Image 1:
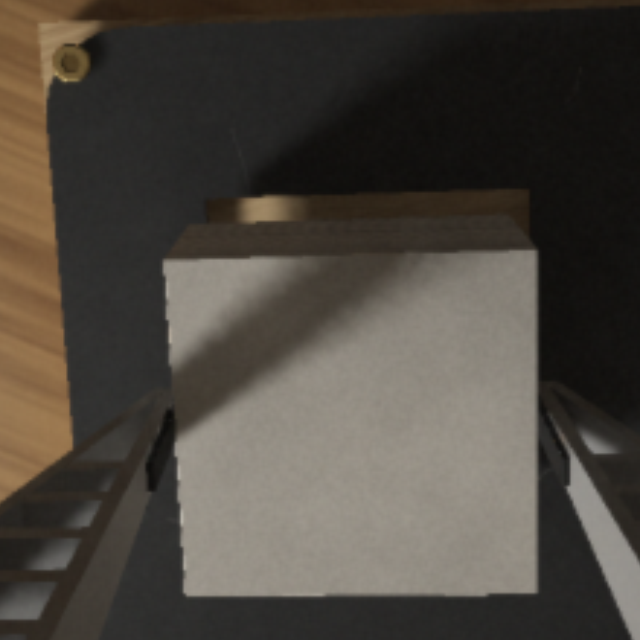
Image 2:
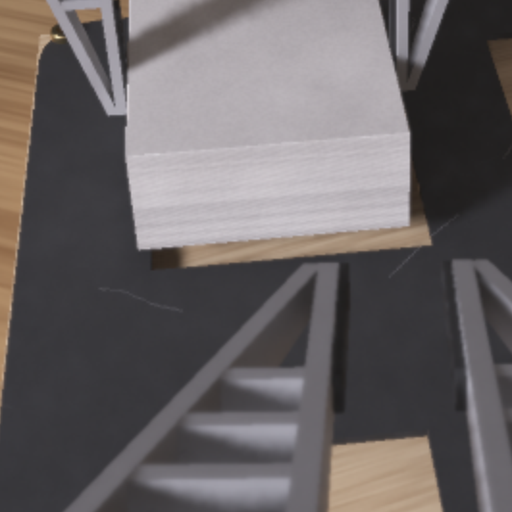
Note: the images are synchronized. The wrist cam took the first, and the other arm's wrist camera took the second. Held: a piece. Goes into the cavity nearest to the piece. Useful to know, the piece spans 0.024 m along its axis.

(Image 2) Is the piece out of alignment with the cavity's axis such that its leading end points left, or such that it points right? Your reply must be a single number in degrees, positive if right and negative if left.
0
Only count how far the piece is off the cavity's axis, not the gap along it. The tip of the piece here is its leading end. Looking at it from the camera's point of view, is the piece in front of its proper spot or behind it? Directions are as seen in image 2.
front
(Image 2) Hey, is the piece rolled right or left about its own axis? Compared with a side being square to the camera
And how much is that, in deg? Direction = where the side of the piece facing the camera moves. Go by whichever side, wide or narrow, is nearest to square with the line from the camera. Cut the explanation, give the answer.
Right, 2°
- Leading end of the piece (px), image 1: (352, 370)
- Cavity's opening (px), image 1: (371, 349)
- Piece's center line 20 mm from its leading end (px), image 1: (353, 419)
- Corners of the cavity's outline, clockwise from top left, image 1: (204, 198), (531, 188), (531, 495), (221, 499)
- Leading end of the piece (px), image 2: (265, 148)
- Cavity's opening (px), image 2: (282, 162)
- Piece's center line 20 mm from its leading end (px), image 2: (260, 73)
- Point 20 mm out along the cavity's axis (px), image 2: (278, 89)
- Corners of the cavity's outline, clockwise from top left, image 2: (151, 91), (392, 71), (433, 244), (151, 270)
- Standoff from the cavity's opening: 5.6 mm
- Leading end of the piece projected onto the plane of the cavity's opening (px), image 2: (266, 168)
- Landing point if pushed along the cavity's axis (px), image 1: (351, 358)
